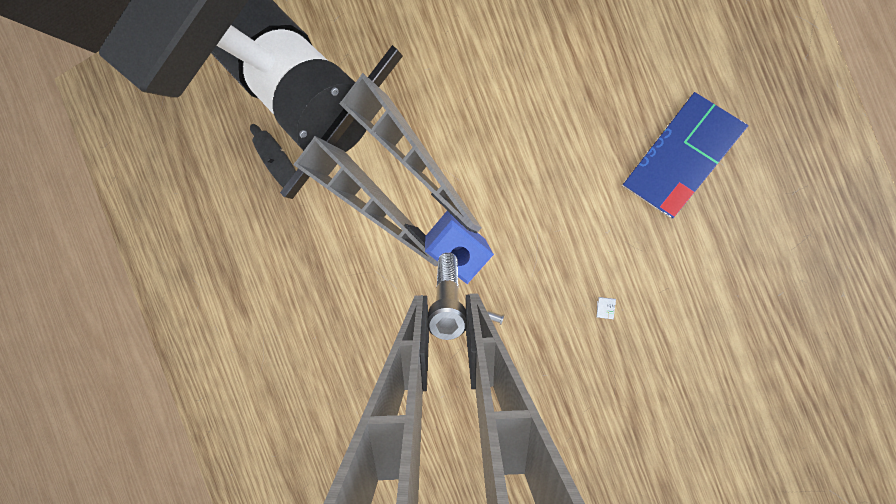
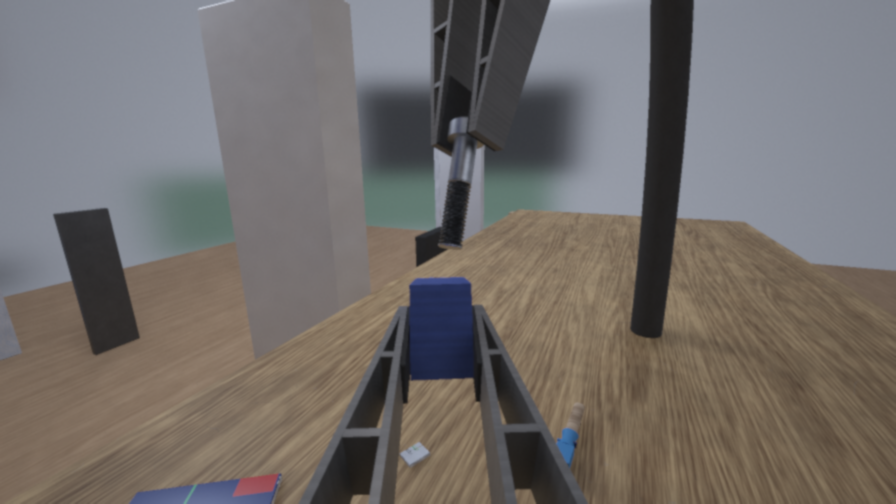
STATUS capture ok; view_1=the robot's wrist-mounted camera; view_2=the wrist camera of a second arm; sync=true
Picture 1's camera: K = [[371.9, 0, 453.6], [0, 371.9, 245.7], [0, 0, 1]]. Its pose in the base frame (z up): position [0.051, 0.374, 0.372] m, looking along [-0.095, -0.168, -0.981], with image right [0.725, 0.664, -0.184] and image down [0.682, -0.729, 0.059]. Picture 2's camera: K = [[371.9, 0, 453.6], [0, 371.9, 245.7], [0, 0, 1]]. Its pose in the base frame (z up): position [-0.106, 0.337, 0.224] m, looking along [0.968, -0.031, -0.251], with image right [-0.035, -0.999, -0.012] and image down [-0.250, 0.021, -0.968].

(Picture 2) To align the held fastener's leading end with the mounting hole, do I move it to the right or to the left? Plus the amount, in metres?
0.004 m left
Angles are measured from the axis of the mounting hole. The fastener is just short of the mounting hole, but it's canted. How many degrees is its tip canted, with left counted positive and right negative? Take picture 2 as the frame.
+10°
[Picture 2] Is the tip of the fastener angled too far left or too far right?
Too far left
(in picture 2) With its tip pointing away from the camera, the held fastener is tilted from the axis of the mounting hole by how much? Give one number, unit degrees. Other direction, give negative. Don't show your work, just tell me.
-5
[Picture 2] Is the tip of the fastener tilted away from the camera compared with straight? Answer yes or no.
no
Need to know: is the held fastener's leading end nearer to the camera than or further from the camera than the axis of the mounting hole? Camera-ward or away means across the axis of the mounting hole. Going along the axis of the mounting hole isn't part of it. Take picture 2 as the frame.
Nearer
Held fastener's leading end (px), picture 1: [447, 260]
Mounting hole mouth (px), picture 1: [459, 256]
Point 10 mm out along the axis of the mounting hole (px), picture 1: [461, 262]
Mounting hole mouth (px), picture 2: [441, 277]
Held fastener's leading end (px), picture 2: [450, 247]
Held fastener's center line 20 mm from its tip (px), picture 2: [457, 199]
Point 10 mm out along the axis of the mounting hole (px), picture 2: [441, 253]
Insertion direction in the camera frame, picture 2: [0.02, 1.00, -0.08]
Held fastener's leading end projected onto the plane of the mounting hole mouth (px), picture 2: [450, 277]
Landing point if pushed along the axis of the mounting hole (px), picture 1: [446, 253]
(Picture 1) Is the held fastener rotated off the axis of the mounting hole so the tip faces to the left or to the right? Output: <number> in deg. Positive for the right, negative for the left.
5
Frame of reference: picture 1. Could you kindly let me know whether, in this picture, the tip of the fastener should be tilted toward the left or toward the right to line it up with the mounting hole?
The tip should be tilted toward the left.
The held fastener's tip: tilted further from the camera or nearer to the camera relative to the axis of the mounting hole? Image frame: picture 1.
Nearer
